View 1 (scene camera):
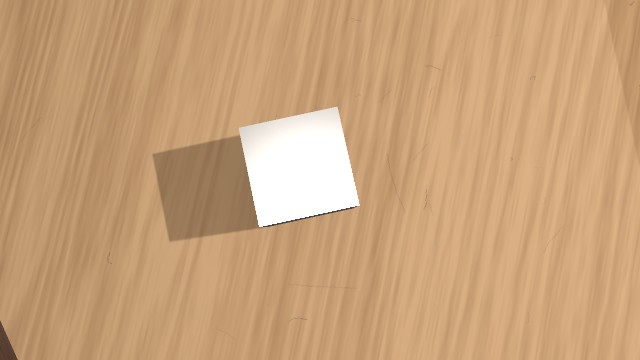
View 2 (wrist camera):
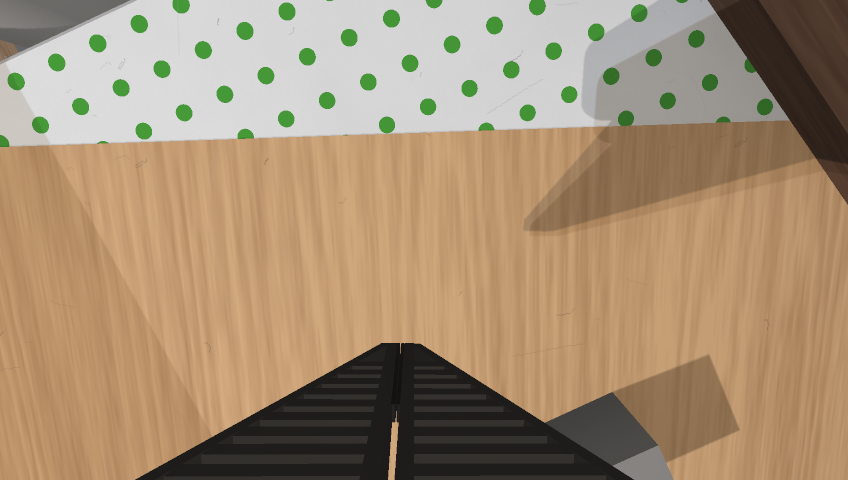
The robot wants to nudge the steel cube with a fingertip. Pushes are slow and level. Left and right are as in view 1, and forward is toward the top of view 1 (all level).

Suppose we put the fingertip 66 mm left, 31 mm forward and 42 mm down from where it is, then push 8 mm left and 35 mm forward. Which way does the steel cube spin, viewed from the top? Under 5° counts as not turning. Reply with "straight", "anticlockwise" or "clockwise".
clockwise
